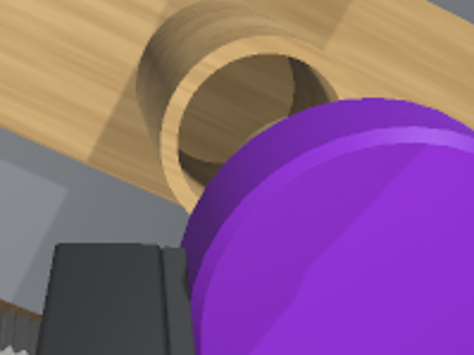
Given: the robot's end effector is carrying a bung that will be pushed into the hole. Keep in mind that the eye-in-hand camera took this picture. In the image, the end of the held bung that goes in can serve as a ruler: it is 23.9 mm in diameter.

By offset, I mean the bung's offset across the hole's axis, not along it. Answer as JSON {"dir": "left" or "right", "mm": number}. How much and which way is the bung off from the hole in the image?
{"dir": "left", "mm": 1.3}
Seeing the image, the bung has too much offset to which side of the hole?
The left
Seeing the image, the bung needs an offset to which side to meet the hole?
The right
